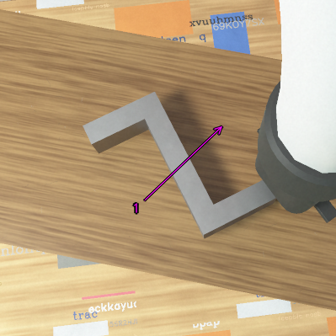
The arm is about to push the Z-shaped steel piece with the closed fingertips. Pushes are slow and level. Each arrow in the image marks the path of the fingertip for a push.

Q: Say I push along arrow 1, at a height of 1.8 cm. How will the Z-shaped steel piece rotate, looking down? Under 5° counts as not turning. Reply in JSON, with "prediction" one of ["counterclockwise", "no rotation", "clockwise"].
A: {"prediction": "counterclockwise"}
